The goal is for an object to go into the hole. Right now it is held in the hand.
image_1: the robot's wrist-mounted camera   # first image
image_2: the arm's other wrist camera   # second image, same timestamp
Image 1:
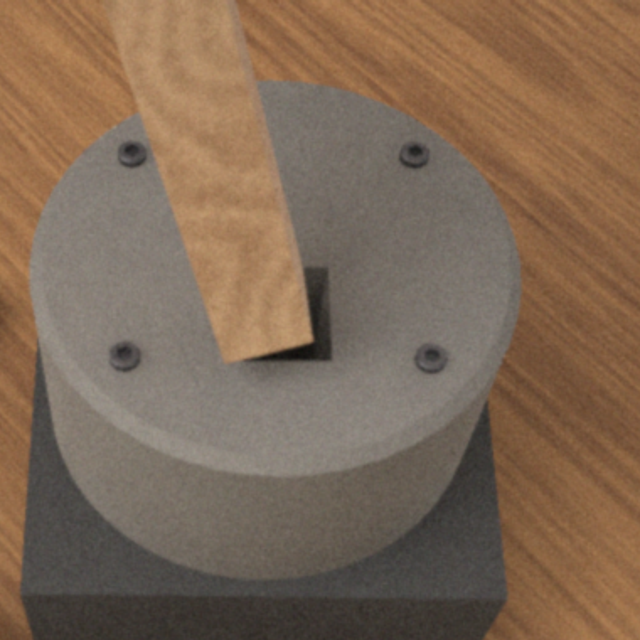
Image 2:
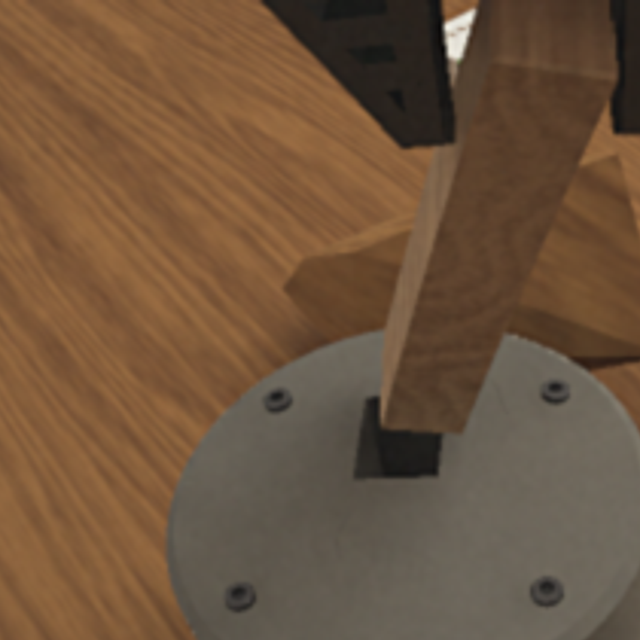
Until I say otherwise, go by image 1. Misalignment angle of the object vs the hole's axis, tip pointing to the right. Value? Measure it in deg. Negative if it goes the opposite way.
18

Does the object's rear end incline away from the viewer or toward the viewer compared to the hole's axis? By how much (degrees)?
11 degrees away

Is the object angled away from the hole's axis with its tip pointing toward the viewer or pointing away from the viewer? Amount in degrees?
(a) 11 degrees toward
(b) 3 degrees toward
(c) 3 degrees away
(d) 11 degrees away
a

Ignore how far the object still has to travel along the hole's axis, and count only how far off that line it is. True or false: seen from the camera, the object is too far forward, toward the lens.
True

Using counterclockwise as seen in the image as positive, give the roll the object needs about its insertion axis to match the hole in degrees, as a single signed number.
-4

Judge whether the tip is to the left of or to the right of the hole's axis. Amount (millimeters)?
2.7 mm left

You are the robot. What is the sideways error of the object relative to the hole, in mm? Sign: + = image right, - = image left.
-2.7 mm

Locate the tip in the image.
(265, 317)

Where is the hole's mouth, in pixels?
(285, 313)

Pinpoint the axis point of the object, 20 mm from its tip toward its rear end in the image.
(228, 190)

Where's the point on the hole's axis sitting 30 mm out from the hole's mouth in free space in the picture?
(307, 149)

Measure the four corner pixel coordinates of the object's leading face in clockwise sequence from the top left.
(224, 294), (299, 274), (309, 343), (229, 363)

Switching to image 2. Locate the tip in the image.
(422, 386)

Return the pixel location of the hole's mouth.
(400, 435)

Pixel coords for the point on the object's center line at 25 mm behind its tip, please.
(452, 294)

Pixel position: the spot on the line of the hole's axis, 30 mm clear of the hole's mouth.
(370, 287)

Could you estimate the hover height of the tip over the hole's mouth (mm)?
5.4

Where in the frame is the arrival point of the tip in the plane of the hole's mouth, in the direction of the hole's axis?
(426, 410)

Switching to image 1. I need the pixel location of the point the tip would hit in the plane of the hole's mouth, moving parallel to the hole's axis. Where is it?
(262, 342)
